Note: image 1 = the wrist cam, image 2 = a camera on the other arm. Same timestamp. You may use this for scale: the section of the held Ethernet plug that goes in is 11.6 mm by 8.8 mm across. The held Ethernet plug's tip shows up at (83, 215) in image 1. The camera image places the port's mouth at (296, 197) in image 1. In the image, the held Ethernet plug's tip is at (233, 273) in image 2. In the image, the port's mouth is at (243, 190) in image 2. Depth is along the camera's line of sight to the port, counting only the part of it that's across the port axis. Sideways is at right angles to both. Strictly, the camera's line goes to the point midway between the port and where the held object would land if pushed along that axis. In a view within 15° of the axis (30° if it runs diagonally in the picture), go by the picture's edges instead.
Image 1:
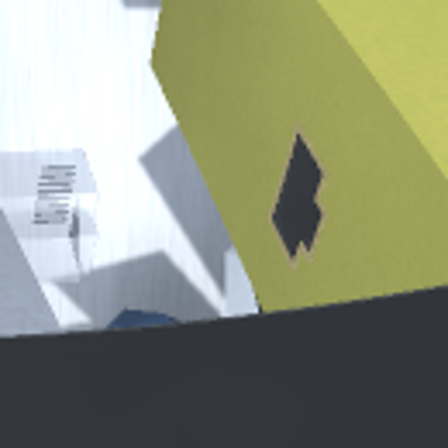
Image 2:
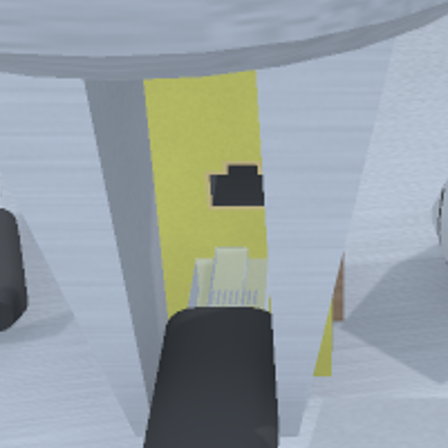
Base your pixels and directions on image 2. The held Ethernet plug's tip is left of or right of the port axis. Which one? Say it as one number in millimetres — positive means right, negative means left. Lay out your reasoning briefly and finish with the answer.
Tip at (233, 273), port at (243, 190)
Gap along the axis ≈ 22.7 mm
Pushed straight in, it lands at (243, 190)
Its miss has a component of 0.1 px left
Scale that way ≈ 5.58 px/mm
Offset = 0.1 / 5.58 = 0.0 mm
Final answer: 0.0
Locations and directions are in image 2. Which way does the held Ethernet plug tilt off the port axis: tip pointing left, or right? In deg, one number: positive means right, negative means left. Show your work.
Tip at (233, 273)
30 mm back along its center line: (216, 414)
If it were straight, that would be at (216, 414)
The difference has a component of 0.0 px right
At about 7.23 px/mm, that's 0.0 / 7.23 = 0.0 mm
Its back end leans asin(0.0 / 30) = 0° that way
Final answer: 0
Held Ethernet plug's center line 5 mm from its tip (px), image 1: (32, 218)
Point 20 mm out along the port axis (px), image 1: (110, 214)
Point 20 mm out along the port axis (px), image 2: (235, 262)
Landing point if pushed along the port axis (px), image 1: (296, 197)
